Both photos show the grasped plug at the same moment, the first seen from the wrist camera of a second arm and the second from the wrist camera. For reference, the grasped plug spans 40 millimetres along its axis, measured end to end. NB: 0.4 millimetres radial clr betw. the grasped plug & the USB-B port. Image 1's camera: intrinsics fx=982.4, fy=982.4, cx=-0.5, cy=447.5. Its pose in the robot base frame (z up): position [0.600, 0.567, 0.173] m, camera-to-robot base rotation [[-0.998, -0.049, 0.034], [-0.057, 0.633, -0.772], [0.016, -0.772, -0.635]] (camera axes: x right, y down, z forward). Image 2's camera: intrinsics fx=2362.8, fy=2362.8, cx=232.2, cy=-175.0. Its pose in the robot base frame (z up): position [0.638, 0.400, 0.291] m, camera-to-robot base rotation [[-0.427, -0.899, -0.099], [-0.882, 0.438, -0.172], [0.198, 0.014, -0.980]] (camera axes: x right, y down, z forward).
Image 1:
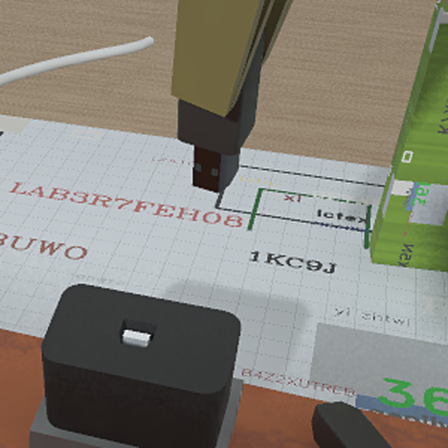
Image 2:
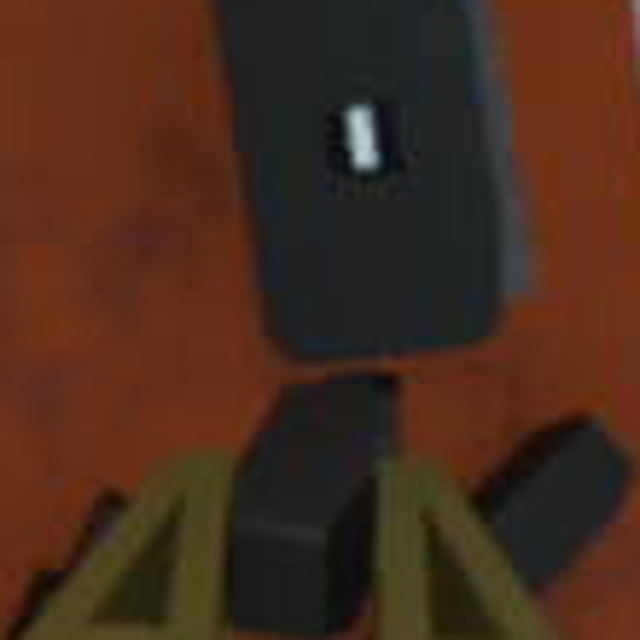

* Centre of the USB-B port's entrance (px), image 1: (136, 333)
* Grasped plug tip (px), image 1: (212, 178)
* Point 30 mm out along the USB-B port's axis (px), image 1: (140, 246)
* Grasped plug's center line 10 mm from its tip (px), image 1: (215, 140)
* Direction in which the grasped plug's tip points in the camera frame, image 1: [0.14, 0.49, 0.86]
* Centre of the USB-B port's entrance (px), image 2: (361, 138)
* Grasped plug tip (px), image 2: (358, 413)
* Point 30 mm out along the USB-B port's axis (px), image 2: (345, 199)
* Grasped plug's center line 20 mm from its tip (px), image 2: (322, 488)
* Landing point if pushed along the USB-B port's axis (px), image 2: (383, 265)
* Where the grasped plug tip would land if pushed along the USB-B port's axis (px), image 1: (193, 343)
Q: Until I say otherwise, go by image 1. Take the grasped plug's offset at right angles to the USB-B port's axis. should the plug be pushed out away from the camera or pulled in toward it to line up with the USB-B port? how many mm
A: pushed out away from the camera, 2.3 mm
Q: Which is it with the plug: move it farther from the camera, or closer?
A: Move it farther from the camera, 2.3 mm.
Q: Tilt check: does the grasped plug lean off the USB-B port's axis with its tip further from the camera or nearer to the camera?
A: Further
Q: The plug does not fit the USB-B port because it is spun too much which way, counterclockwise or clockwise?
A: clockwise
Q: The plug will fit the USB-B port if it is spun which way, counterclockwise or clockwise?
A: counterclockwise
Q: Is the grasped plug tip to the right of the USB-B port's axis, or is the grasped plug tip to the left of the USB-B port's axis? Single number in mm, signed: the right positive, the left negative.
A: +14.0
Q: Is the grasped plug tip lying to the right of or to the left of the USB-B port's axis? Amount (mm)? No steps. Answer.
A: 14.0 mm right
